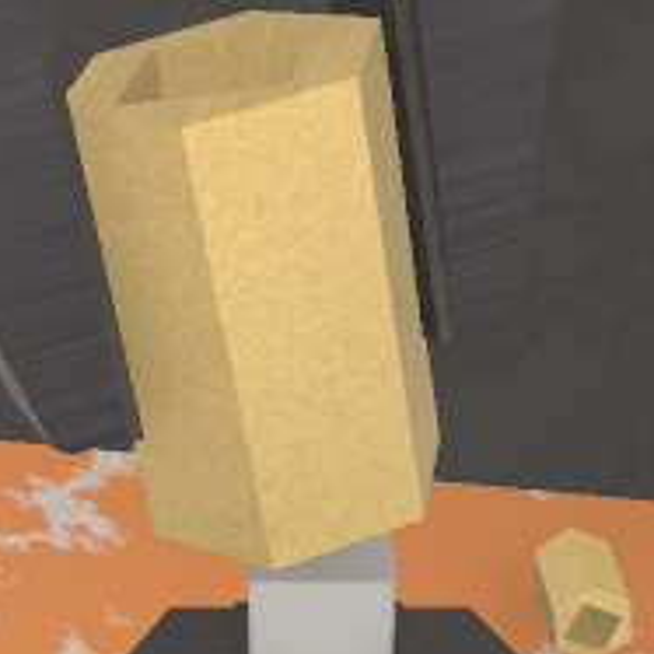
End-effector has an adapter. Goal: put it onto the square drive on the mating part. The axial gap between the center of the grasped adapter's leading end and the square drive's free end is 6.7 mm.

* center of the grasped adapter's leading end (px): [301, 489]
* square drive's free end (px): [320, 549]
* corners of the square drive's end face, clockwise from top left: [249, 519], [388, 519], [397, 582], [247, 582]
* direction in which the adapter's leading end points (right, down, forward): [0.18, 0.80, 0.57]
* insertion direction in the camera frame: [0.00, 0.87, 0.49]
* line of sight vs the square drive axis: 64 degrees
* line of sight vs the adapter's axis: 61 degrees
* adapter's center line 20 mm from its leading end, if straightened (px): [302, 258]
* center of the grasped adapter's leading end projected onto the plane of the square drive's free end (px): [300, 560]
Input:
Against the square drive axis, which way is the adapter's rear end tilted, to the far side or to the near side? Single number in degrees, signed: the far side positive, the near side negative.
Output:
-6
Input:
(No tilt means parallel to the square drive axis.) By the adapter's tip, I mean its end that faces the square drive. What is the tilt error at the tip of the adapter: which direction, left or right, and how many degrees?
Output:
Right, 10°
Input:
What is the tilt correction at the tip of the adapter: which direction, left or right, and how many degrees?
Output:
Left, 10°
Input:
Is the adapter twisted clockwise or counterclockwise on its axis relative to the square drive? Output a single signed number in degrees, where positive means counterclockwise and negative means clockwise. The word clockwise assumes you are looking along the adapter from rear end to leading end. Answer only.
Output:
-10
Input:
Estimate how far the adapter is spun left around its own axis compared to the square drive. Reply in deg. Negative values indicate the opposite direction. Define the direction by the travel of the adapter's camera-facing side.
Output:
10
